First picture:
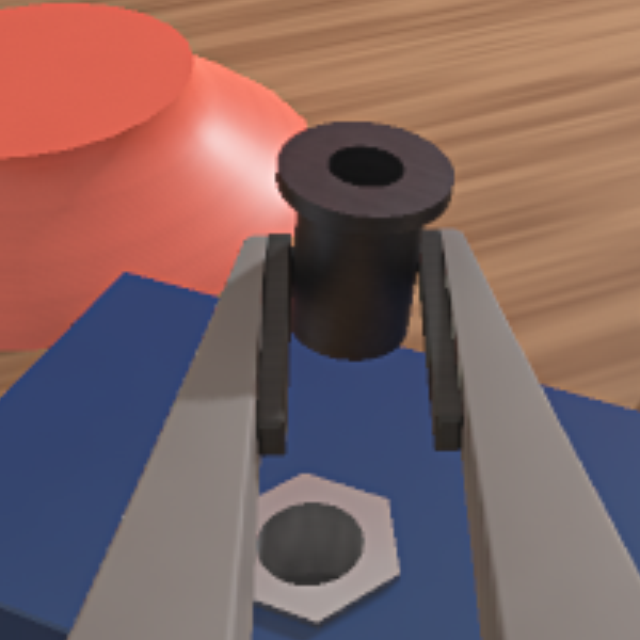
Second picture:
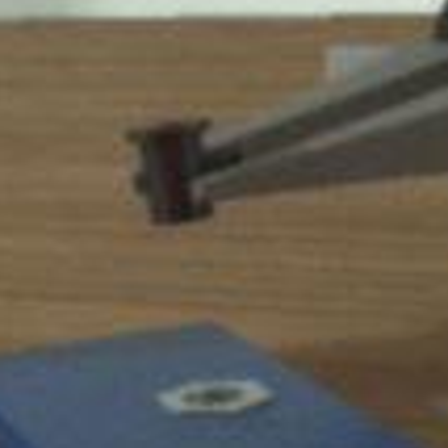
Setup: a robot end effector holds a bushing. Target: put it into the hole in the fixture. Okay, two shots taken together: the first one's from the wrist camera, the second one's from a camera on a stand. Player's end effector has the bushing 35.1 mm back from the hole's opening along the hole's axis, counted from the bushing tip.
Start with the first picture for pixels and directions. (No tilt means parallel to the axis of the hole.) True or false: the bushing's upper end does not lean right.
false

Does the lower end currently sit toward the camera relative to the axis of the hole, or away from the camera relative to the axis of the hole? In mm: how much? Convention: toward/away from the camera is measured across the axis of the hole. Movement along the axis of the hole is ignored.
0.5 mm toward
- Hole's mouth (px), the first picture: (310, 542)
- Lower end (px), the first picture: (348, 321)
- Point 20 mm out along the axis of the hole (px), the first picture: (302, 424)
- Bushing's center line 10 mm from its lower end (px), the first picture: (357, 244)
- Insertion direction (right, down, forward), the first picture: [0.02, 0.79, 0.61]
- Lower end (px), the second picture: (183, 220)
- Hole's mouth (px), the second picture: (214, 396)
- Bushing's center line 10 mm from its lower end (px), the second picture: (175, 171)
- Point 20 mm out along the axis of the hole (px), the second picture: (207, 298)
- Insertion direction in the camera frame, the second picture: [0.07, 0.98, 0.17]
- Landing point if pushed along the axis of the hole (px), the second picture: (196, 391)
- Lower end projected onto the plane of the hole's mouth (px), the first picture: (356, 543)

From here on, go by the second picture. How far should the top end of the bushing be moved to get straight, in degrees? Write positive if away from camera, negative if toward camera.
-4.8°

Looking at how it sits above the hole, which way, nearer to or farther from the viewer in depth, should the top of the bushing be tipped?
Toward the viewer
